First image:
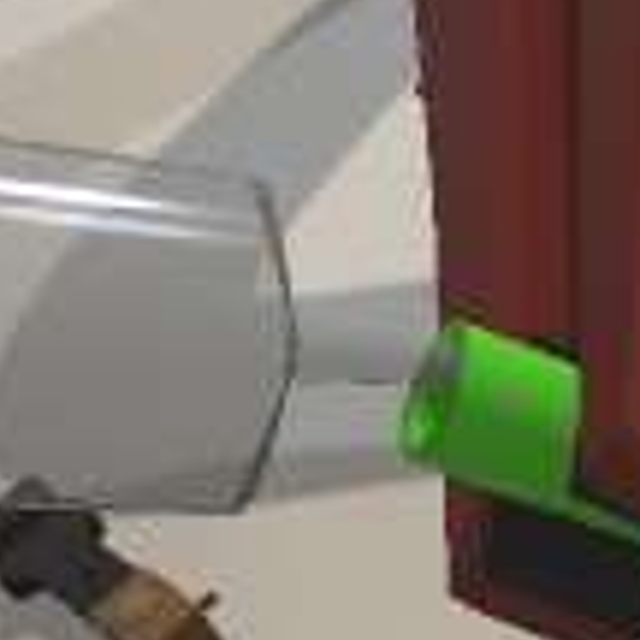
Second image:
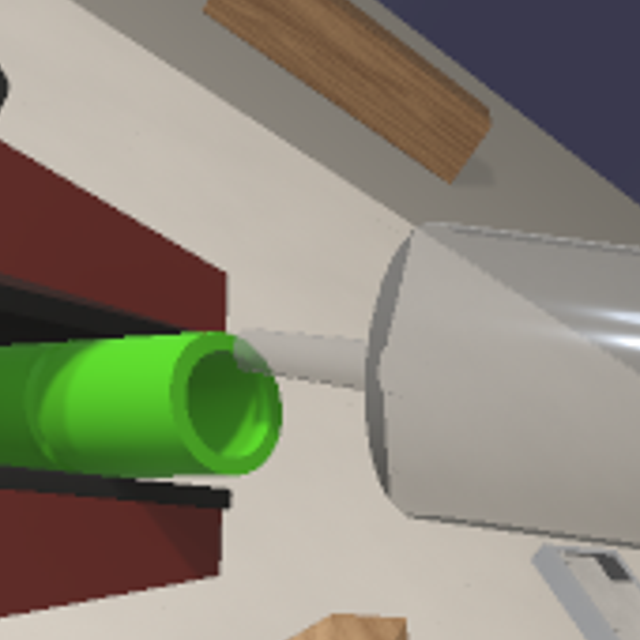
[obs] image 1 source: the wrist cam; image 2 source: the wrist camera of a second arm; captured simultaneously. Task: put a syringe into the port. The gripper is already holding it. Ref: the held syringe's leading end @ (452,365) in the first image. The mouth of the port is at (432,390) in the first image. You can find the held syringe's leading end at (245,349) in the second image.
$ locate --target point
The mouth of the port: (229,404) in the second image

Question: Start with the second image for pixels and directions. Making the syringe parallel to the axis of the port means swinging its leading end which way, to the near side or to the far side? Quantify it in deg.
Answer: 11.5° to the far side

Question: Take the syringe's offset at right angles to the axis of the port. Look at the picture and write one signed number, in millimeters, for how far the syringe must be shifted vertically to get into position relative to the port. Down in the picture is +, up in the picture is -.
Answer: +3.6 mm

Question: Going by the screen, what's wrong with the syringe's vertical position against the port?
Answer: It's high

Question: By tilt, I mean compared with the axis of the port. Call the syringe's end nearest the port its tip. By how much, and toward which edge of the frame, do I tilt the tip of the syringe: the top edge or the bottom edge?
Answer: 10.1° toward the bottom edge

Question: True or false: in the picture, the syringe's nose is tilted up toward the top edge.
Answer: True

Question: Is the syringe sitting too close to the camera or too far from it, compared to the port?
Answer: Too far

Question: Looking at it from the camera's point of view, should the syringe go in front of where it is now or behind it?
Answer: front
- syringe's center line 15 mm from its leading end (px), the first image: (207,343)
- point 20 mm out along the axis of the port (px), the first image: (120,274)
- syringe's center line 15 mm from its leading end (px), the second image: (457,377)
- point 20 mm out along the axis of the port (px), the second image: (487,393)
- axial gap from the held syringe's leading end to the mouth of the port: 0.5 mm
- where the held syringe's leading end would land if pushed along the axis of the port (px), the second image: (239,349)
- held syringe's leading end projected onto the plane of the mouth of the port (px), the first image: (460,368)

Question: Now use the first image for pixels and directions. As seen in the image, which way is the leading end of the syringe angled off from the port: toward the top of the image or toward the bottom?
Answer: top

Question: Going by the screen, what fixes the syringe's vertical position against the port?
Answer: Bring it lower

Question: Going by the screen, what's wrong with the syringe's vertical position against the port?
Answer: It's high

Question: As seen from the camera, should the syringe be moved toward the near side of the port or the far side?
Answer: far
